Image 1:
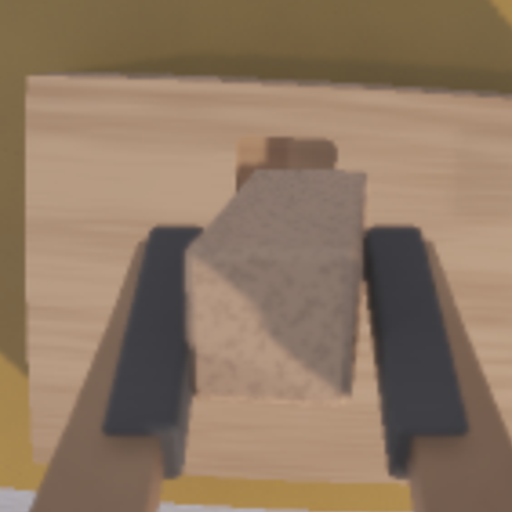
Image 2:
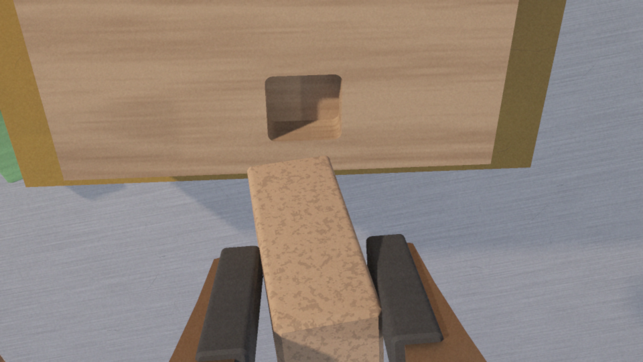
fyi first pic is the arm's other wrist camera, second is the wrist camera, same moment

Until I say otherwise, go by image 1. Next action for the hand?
Swing the gripped peg's rear end 7° to the right and 2° toward the top of the picture, pivoting on its tip. Turn it 3° clockwise, as seen from its rear end. Move the gripped peg 4.1 mm to the left. Then slide it straight in.
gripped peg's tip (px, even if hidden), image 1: (311, 224)
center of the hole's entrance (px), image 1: (284, 187)
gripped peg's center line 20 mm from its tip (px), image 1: (296, 260)
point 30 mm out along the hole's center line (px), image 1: (284, 217)
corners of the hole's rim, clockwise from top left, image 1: (236, 135), (338, 140), (332, 239), (232, 234)
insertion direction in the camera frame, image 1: [0.00, -0.18, 0.98]
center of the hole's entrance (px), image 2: (304, 109)
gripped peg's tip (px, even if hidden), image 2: (291, 192)
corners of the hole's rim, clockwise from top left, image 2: (264, 76), (342, 74), (341, 139), (268, 141)
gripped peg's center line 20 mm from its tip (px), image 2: (306, 253)
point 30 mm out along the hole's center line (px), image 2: (309, 182)
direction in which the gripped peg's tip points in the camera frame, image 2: [-0.18, -0.56, 0.81]
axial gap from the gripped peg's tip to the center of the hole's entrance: 33.4 mm
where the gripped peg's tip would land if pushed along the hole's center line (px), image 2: (287, 109)
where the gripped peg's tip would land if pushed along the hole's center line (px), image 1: (306, 189)
